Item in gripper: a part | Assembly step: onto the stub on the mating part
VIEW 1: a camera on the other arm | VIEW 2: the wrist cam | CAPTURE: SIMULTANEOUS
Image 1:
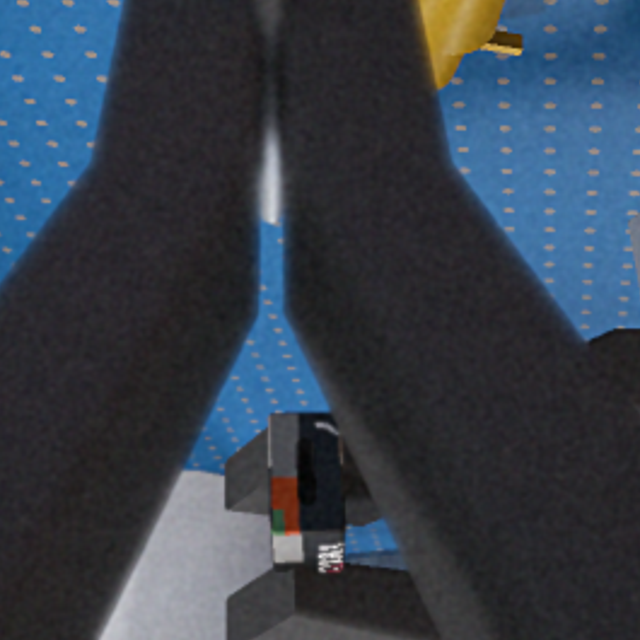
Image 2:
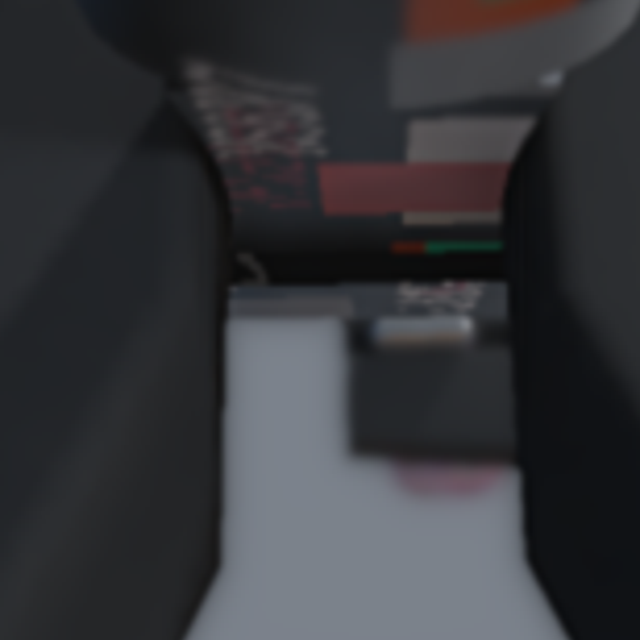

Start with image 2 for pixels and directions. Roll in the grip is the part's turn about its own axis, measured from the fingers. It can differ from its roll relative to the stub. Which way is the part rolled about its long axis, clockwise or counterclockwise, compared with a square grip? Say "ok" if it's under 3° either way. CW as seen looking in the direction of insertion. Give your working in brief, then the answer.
Across its leading end, its midline runs from (213, 232) to (520, 226)
Square in the fingers, that would run from (213, 232) to (520, 226)
So it's rolled about 0°
=> ok

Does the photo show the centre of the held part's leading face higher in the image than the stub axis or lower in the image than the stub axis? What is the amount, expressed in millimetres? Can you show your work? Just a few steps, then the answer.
Leading end at (366, 229), stub at (420, 328)
Gap along the axis ≈ 69.9 mm
Pushed straight on, it lands at (410, 382)
Its miss has a component of 53.7 px down in the image
Scale that way ≈ 14.1 px/mm
Offset = 53.7 / 14.1 = 3.8 mm
=> Lower, 3.8 mm

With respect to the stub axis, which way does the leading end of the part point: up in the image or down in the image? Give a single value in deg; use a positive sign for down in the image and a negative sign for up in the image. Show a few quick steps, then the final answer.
Leading end at (366, 229)
30 mm back along its center line: (364, 108)
If it were straight, that would be at (326, 90)
The difference has a component of 17.4 px down in the image
At about 29.44 px/mm, that's 17.4 / 29.44 = 0.6 mm
Its tail end leans asin(0.6 / 30) = 1° that way, so its leading end points up in the image
=> -1

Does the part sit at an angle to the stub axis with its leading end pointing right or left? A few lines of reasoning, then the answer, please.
Leading end at (366, 229)
30 mm back along its center line: (364, 108)
If it were straight, that would be at (326, 90)
The difference has a component of 37.9 px right
At about 30.02 px/mm, that's 37.9 / 30.02 = 1.3 mm
Its tail end leans asin(1.3 / 30) = 2° that way, so its leading end points left
=> Left
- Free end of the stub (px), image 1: (271, 179)
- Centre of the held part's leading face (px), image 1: (306, 471)
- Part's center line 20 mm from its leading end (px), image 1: (306, 528)
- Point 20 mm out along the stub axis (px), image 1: (271, 293)
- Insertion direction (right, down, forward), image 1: [0.00, -0.54, -0.84]
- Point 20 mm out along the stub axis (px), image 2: (412, 291)
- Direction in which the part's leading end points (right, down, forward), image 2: [0.00, 0.17, 0.99]
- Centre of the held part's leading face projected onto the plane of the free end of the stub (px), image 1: (325, 168)

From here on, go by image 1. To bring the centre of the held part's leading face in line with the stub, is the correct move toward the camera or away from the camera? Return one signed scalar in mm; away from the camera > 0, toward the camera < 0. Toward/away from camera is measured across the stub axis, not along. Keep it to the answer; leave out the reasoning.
-1.0

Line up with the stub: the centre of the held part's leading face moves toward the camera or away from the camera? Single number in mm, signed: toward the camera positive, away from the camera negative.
1.0
